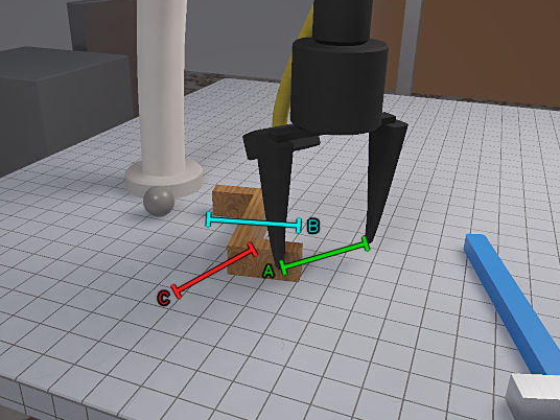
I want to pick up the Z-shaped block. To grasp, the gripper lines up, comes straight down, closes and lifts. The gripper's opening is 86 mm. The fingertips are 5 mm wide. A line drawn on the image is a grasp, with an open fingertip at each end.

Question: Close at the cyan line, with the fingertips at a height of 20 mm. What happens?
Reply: It's held firmly, and lifts cleanly.
